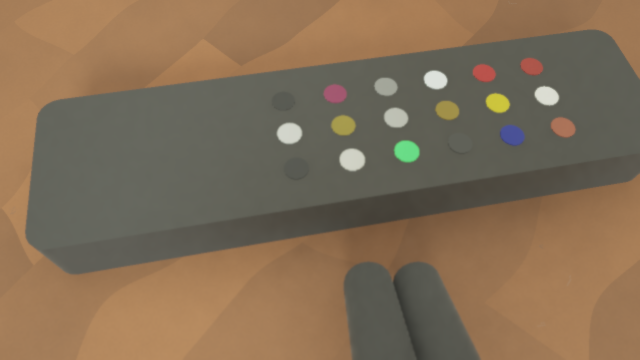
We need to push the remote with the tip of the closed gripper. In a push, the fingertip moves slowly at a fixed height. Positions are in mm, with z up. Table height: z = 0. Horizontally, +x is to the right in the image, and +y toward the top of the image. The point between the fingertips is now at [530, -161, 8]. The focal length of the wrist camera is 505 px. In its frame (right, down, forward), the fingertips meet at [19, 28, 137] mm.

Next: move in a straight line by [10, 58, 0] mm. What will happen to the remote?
It slides, and turns counterclockwise by about 20° (seen from above).
